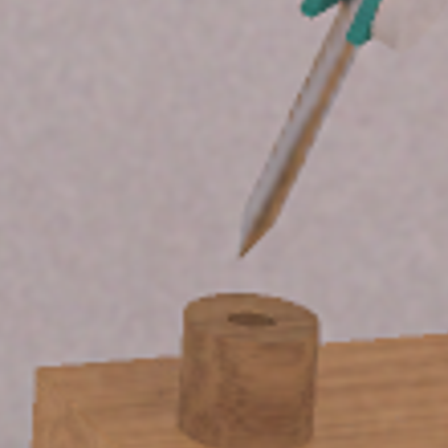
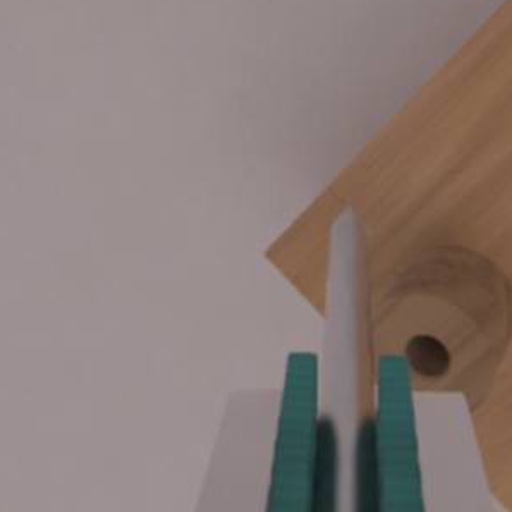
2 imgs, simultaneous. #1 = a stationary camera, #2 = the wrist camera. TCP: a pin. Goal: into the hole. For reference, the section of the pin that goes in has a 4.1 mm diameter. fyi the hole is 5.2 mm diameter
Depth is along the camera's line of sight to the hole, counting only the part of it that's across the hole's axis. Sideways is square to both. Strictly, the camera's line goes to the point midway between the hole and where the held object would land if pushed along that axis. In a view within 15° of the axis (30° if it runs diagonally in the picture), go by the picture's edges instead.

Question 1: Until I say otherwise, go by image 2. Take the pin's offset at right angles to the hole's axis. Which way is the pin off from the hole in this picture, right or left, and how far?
Left, 16 mm
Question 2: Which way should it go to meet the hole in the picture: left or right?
Right
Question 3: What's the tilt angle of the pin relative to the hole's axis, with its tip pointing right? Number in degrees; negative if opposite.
-19
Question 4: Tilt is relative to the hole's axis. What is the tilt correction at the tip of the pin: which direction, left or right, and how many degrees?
Right, 19°
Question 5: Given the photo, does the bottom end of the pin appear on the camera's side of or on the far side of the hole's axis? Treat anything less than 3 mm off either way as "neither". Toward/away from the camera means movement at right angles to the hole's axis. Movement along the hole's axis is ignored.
camera's side
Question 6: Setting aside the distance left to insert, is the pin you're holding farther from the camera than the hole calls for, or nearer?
Nearer
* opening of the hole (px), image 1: [251, 317]
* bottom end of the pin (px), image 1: [240, 256]
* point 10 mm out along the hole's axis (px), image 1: [257, 234]
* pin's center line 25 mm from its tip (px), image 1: [322, 85]
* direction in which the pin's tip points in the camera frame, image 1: [-0.31, 0.85, 0.42]
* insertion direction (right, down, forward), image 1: [-0.03, 0.98, 0.21]
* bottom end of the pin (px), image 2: [350, 207]
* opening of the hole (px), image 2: [426, 357]
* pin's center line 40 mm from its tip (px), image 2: [346, 467]
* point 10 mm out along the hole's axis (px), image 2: [397, 409]
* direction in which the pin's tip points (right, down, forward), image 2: [0.02, -0.30, 0.96]
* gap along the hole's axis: 0 mm
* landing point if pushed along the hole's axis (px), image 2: [351, 207]
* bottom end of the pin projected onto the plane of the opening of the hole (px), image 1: [239, 258]
